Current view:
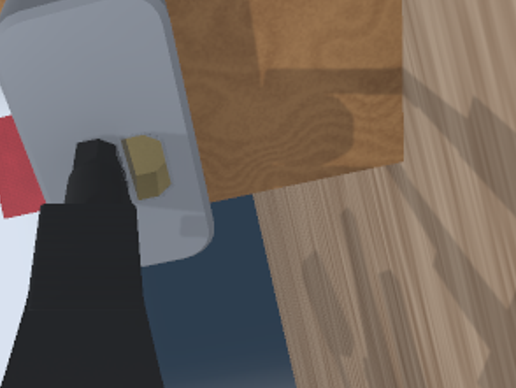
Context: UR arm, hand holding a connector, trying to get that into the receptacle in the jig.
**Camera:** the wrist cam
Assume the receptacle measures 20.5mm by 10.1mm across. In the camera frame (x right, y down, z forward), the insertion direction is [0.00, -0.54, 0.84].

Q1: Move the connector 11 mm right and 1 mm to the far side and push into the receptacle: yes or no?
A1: No. Tilt the connector's back end 4° right and 4° to the near side, pivoting on its tip. Then make that move, and push it straight in.

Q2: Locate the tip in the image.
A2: [105, 168]

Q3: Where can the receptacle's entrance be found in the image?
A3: [147, 167]

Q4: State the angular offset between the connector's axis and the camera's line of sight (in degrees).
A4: 38°

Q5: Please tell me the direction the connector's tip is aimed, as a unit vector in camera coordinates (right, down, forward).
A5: [0.06, -0.60, 0.79]

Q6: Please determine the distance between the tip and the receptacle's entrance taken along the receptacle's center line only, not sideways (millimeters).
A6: 1 mm

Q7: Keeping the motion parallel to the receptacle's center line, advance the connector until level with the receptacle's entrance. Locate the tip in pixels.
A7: [105, 166]

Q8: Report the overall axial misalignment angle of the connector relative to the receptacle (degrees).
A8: 6°
